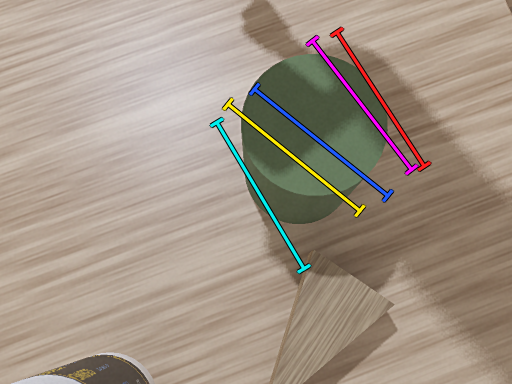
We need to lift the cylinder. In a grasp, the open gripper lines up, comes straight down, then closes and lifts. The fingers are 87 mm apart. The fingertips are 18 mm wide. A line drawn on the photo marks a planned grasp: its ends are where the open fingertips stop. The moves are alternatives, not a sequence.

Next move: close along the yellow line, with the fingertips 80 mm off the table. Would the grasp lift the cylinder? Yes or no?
Yes

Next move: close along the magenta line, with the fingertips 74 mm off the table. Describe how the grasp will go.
It slips out as the fingers close.
